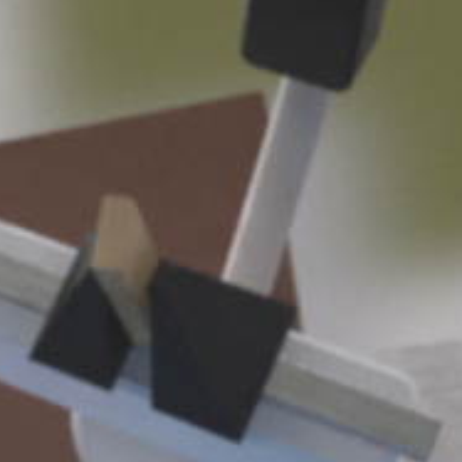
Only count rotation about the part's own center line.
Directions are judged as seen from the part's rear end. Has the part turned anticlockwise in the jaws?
No
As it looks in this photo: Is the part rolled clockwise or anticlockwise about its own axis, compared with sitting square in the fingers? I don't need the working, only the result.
Anticlockwise
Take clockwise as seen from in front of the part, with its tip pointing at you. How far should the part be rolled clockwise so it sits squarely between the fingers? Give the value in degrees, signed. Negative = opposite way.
13.9
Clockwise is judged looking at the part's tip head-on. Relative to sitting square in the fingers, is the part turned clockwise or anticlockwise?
Anticlockwise
